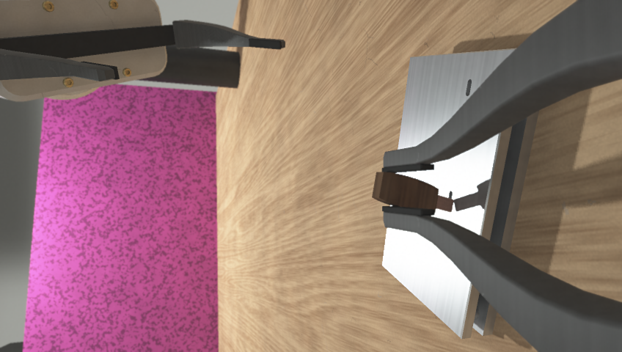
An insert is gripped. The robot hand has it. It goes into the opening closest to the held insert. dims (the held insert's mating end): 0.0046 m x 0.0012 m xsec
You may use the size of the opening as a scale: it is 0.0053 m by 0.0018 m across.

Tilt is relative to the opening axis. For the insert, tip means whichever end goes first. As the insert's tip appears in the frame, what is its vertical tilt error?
Tip tilted down
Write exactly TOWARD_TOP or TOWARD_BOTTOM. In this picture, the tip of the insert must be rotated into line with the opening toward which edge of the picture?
TOWARD_TOP
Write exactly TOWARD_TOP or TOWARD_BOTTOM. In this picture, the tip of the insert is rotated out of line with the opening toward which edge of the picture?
TOWARD_BOTTOM
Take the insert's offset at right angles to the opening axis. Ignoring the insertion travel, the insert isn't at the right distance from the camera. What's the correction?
Move it farther from the camera.
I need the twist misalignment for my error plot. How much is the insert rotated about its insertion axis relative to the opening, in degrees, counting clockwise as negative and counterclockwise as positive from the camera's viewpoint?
15.3°
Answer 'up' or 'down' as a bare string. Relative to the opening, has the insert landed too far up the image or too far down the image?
down
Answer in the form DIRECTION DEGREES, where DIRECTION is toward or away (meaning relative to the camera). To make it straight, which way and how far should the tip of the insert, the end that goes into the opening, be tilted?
toward 12.6
